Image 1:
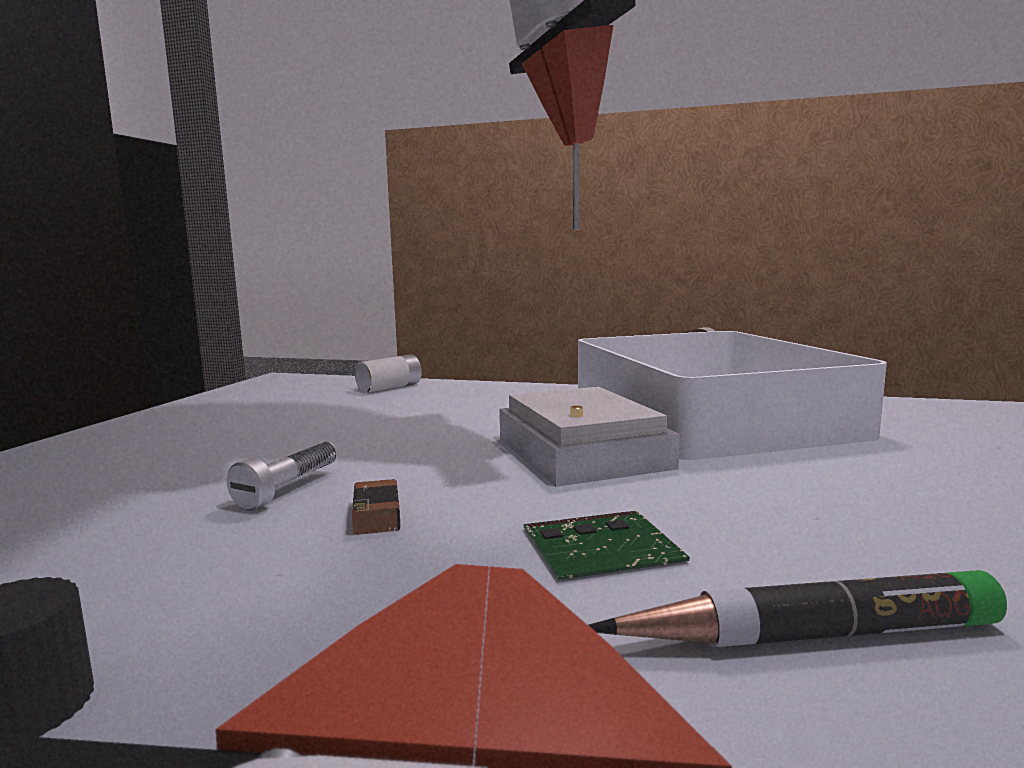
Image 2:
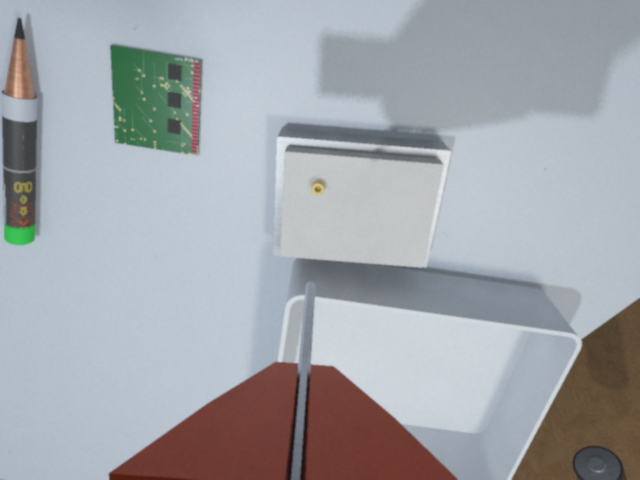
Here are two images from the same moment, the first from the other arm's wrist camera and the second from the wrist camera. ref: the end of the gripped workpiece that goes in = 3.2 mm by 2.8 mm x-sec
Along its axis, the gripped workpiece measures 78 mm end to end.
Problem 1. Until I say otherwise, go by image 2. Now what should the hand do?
It's lined up and straight, so slide it straight in.
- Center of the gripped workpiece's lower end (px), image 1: (576, 230)
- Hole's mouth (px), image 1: (576, 406)
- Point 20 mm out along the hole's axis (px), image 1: (576, 368)
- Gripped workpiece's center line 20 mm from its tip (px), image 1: (576, 187)
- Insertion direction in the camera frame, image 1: [0.02, 0.98, 0.20]
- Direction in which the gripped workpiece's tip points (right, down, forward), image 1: [0.02, 0.98, 0.20]
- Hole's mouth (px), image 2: (317, 189)
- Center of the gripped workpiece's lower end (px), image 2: (310, 284)
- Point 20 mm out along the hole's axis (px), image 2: (316, 204)
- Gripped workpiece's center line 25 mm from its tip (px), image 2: (307, 333)
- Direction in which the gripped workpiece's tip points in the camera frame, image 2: [0.02, -0.45, 0.89]
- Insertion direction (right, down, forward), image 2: [0.02, -0.45, 0.89]
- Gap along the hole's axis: 0.0896 m
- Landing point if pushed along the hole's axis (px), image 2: (318, 189)
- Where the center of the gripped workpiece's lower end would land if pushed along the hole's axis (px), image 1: (576, 406)
